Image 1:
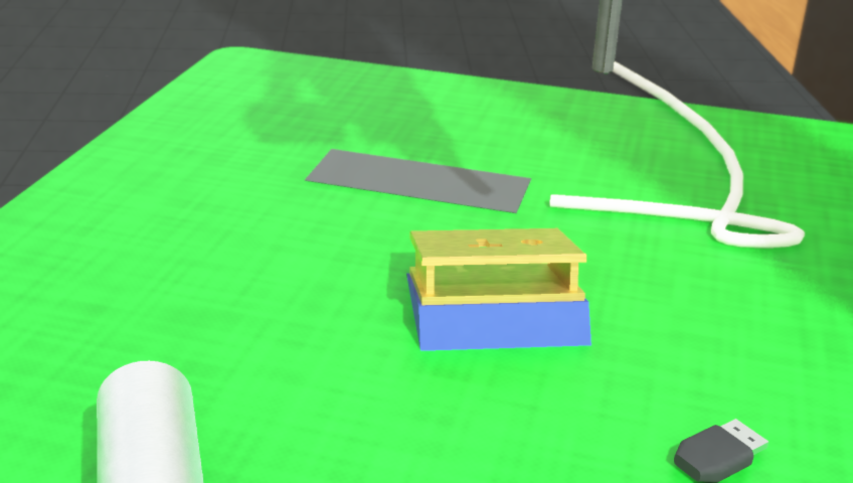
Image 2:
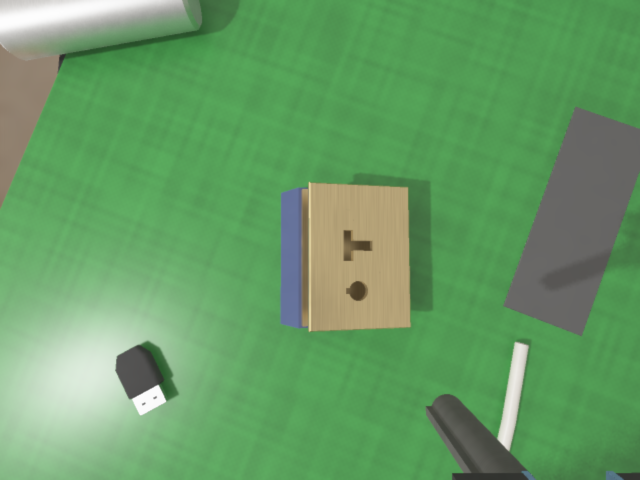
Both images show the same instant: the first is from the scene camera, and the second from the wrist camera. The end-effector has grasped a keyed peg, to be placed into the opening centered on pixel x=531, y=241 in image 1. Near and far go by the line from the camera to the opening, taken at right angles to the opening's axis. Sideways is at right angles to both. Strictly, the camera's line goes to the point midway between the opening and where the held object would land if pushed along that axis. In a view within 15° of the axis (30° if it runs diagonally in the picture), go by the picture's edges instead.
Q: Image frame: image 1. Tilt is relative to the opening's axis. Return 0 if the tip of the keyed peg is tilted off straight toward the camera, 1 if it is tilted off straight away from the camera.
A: 1

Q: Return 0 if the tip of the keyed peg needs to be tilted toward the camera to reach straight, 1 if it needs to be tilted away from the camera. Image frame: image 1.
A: 0

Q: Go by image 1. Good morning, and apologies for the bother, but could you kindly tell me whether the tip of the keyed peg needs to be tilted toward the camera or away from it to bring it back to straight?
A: Toward

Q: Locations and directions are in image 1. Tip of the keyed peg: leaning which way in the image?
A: Left

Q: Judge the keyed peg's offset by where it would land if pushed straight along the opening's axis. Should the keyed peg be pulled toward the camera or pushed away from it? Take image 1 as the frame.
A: pulled

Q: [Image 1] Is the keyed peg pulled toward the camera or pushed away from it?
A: pushed

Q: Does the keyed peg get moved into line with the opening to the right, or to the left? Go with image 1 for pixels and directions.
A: left

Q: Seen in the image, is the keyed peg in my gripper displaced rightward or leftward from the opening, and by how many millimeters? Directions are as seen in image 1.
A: Rightward, 24.9 mm
